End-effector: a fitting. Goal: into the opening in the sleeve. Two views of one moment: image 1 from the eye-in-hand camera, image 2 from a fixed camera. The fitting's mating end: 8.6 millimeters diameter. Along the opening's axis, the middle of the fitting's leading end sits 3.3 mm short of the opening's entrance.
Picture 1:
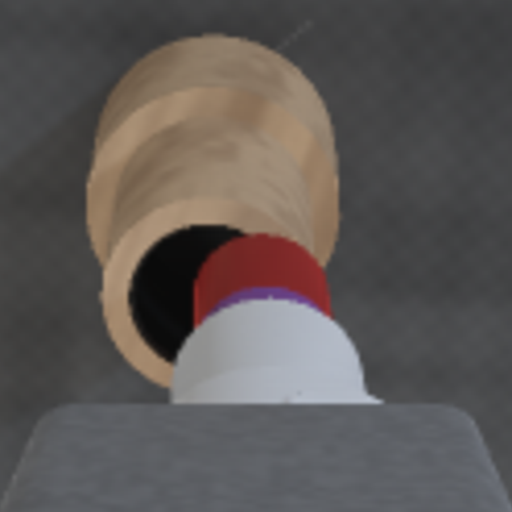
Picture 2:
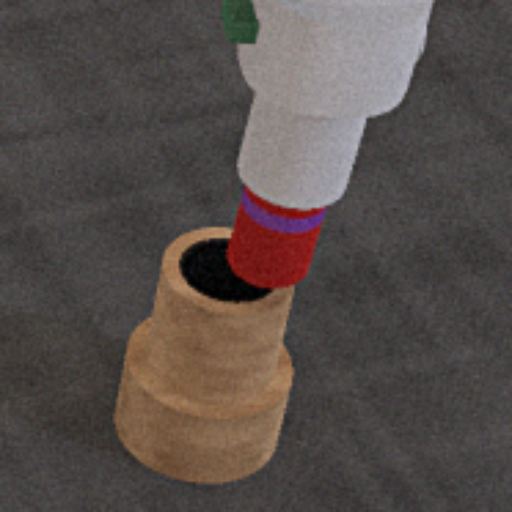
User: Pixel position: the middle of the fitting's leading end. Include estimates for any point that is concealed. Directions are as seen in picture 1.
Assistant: [261, 295]
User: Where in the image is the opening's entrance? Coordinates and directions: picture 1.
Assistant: [209, 300]
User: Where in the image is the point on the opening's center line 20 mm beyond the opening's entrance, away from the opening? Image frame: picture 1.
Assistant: [202, 460]
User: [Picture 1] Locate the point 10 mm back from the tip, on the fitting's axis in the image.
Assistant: [266, 368]
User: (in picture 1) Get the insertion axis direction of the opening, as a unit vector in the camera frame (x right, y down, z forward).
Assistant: [0.00, -0.63, 0.77]
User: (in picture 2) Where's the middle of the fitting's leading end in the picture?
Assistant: [267, 262]
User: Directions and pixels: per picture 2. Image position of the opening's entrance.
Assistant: [229, 270]
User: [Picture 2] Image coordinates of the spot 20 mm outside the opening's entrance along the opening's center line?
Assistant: [260, 125]
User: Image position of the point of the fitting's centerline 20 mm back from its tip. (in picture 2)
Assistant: [307, 117]
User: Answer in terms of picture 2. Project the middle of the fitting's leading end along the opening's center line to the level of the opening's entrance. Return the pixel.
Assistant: [261, 285]
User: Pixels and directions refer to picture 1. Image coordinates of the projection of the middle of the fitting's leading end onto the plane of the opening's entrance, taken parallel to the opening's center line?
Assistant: [261, 272]
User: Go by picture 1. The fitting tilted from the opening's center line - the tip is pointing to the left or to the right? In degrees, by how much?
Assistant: 2 deg left
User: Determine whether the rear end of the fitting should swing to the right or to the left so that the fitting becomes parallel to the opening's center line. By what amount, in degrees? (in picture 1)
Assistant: 2 deg left
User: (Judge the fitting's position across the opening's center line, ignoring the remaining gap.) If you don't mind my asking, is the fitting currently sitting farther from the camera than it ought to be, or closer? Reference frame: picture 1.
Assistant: closer
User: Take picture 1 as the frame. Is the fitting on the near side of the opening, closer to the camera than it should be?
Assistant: Yes
